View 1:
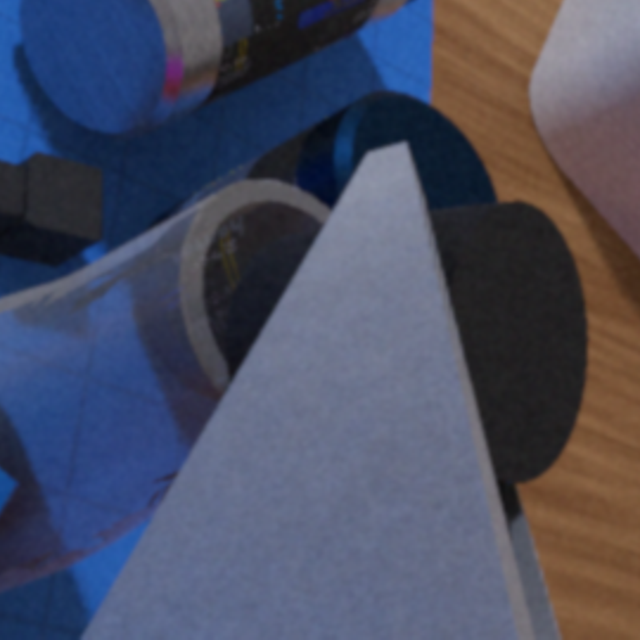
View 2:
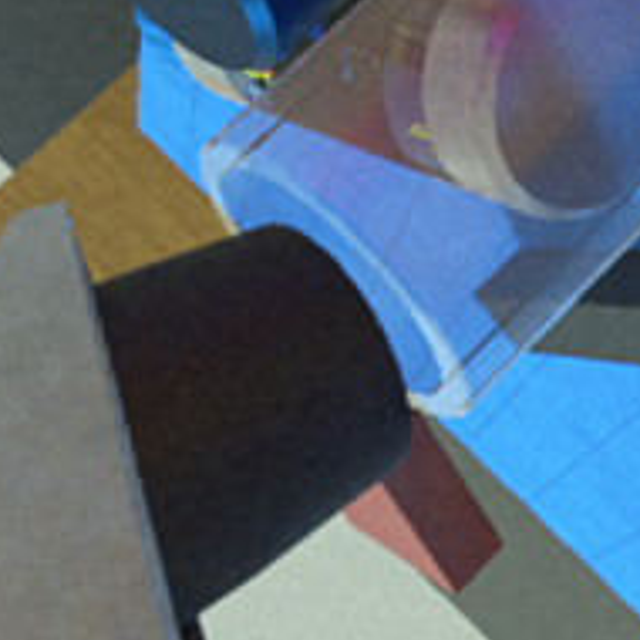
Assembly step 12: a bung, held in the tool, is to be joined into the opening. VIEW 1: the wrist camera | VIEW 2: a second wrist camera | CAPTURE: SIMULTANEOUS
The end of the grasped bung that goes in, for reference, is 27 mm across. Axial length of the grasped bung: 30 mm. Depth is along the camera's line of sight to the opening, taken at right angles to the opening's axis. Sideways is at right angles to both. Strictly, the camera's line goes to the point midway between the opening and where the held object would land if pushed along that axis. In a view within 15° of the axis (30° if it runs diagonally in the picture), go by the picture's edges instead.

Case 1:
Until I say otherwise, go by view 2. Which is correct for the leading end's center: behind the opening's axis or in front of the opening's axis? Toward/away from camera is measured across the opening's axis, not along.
In front

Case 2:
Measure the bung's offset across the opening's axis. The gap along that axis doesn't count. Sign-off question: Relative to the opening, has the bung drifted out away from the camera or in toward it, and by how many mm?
In toward the camera, 8.7 mm

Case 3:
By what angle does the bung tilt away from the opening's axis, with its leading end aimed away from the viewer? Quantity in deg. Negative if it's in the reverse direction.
12.2
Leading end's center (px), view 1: (295, 339)
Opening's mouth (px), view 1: (293, 307)
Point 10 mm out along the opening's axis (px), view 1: (348, 280)
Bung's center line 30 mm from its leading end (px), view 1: (520, 339)
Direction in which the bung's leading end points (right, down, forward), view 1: [-0.84, 0.10, 0.54]
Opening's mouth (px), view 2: (327, 282)
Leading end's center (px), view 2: (322, 348)
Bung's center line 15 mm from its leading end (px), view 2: (178, 426)
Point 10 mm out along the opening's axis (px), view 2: (250, 357)
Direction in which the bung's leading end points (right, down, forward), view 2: [0.83, -0.38, 0.40]
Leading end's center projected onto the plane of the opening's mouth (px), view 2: (377, 295)
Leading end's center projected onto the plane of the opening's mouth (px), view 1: (257, 356)
